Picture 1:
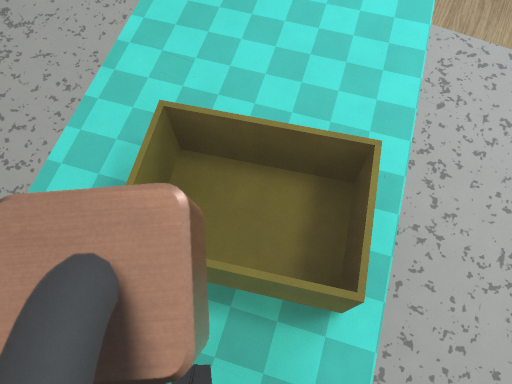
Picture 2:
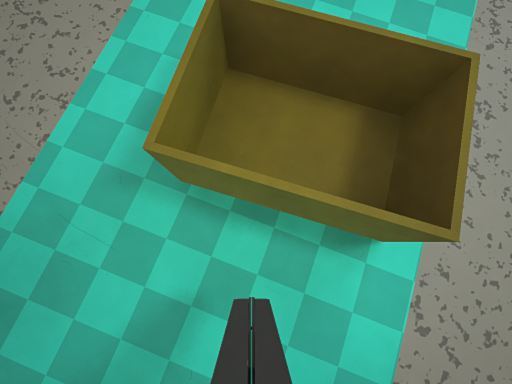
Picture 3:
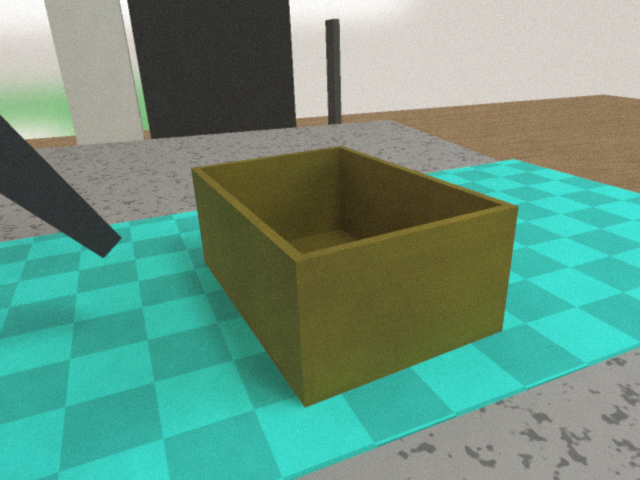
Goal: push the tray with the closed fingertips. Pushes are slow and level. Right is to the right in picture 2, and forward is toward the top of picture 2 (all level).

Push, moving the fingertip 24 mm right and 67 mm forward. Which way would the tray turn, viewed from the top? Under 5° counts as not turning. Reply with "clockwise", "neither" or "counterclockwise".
neither
